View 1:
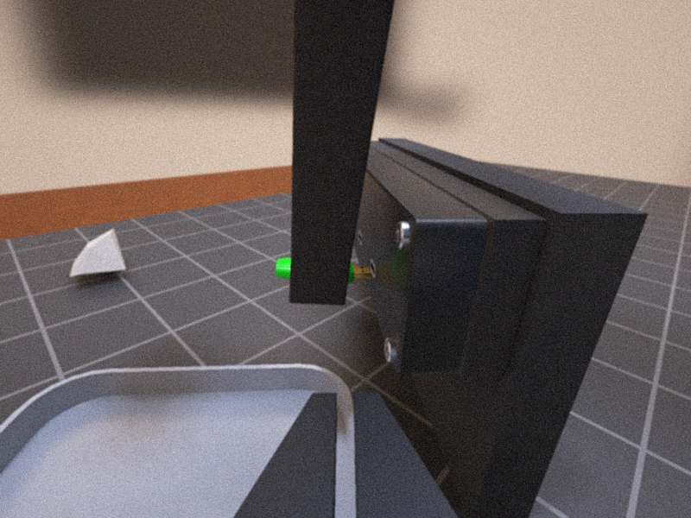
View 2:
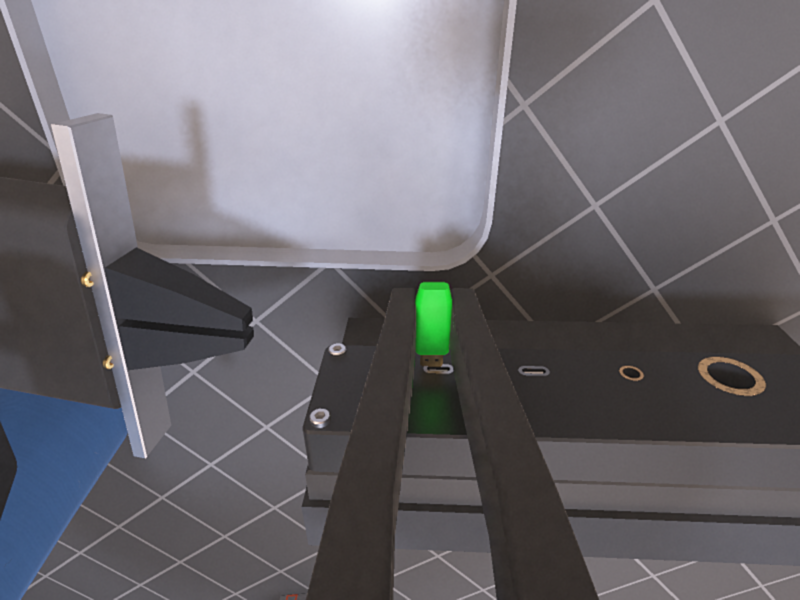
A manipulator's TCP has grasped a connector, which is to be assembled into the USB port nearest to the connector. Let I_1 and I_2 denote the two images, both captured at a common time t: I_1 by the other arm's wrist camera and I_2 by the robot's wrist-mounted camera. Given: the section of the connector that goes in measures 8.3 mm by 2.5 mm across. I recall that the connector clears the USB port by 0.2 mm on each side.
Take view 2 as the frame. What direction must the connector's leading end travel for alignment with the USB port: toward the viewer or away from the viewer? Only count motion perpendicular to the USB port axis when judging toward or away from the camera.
toward

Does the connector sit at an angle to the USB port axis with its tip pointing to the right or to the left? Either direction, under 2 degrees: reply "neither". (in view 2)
neither

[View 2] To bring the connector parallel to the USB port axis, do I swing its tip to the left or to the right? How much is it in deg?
right, 1 degree

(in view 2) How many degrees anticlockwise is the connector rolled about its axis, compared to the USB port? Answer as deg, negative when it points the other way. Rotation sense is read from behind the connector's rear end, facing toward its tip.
2

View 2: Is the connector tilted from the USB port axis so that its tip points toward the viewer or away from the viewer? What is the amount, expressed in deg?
away, 4 degrees

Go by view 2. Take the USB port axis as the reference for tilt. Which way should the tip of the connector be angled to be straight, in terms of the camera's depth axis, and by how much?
Toward the camera, 4°

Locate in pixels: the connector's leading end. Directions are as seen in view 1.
[370, 273]

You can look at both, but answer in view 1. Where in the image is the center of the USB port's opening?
[372, 268]

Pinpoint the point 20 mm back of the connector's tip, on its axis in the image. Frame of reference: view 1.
[317, 270]

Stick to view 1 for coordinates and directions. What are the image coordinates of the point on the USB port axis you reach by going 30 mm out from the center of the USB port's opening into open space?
[294, 269]

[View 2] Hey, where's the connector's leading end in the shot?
[431, 364]

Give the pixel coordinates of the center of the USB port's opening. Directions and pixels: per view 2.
[438, 368]

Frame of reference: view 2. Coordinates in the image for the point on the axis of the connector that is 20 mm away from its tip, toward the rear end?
[433, 321]

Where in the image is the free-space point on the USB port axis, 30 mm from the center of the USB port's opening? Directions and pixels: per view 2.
[440, 299]

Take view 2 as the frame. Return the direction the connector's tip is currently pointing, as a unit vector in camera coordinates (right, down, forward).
[0.01, 0.81, 0.58]

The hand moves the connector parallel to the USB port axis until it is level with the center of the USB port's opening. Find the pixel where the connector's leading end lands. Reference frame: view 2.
[431, 367]

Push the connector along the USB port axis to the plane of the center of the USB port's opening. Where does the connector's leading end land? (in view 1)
[373, 273]
